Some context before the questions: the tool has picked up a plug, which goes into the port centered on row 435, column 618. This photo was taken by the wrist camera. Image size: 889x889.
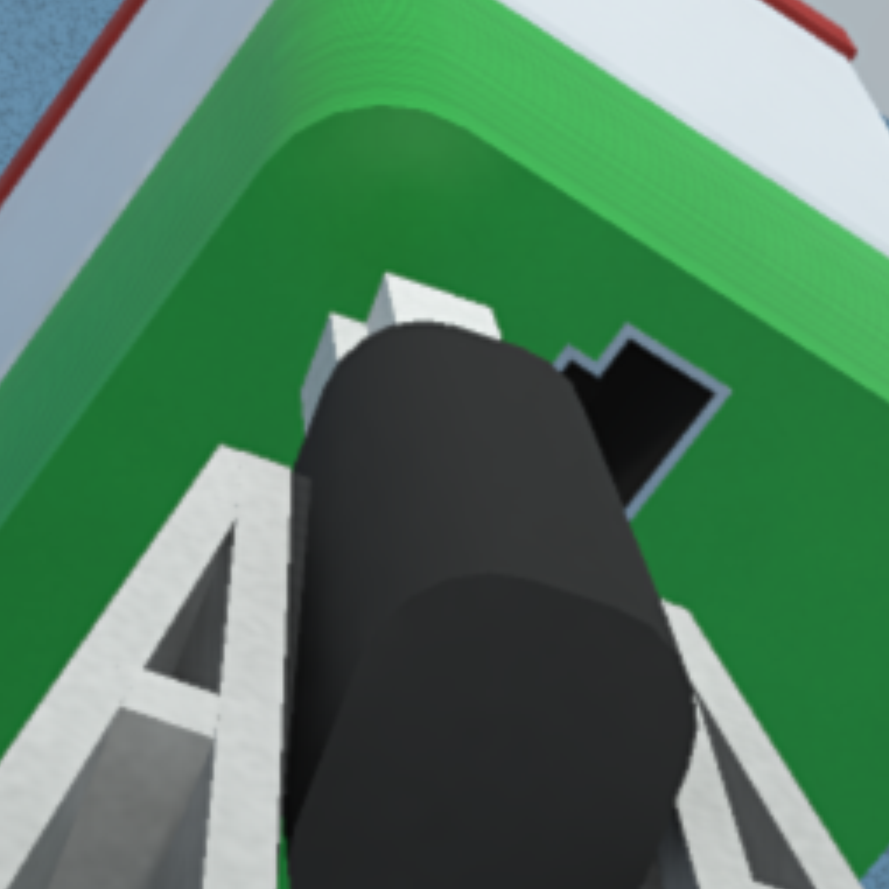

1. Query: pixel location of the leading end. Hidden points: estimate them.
(403, 379)
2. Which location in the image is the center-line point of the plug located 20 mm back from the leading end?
(436, 534)
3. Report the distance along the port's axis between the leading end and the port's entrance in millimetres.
10 mm
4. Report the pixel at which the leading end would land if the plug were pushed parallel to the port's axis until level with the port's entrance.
(399, 302)
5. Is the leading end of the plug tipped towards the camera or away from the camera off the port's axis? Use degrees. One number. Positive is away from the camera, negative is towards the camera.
7
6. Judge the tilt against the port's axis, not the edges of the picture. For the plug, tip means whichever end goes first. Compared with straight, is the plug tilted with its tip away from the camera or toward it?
It's tilted with its tip away from the camera.
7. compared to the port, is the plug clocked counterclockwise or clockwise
counterclockwise
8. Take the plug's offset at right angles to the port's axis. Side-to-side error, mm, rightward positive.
-13 mm
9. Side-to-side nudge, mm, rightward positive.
13 mm
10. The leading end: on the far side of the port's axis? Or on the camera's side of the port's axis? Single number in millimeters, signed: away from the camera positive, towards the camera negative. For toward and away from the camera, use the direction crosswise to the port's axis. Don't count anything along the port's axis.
-11
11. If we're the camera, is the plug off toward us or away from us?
toward us
